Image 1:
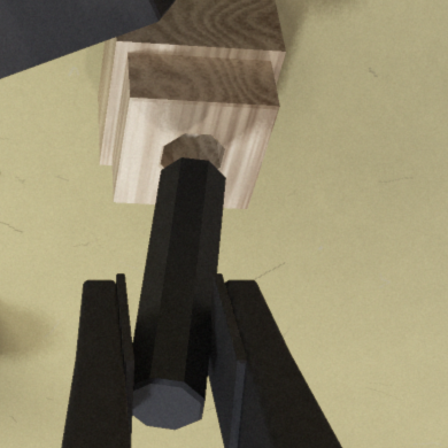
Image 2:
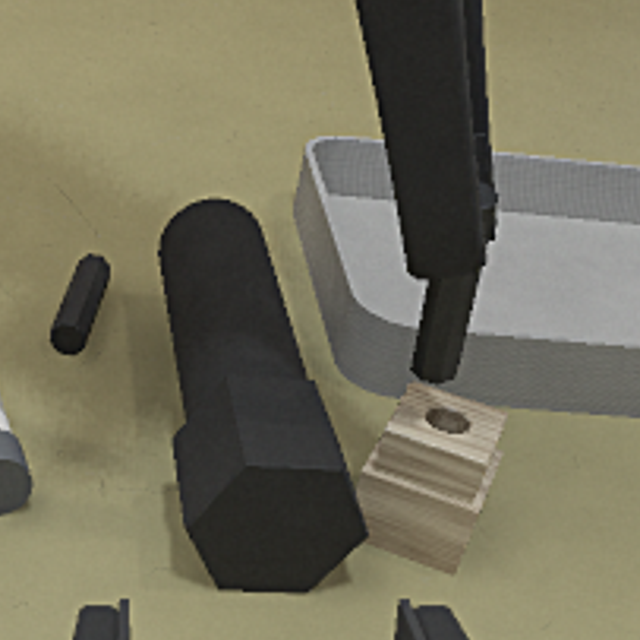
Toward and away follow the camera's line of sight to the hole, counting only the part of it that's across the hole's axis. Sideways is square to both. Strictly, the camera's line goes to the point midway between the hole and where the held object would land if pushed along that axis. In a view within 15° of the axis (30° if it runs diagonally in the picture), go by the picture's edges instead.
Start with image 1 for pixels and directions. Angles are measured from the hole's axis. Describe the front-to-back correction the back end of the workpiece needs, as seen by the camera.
Leaning away from the camera

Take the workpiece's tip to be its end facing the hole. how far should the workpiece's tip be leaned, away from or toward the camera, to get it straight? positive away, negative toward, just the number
-6°

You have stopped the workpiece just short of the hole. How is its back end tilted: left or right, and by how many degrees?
Left, 9°

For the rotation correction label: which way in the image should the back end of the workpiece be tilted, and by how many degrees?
Right, 9°

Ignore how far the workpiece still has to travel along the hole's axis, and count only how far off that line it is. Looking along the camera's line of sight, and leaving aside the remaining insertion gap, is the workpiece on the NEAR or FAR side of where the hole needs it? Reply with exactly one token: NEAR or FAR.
NEAR

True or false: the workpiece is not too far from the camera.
True

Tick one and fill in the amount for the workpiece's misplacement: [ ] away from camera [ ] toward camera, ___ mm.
Toward camera, 6.6 mm
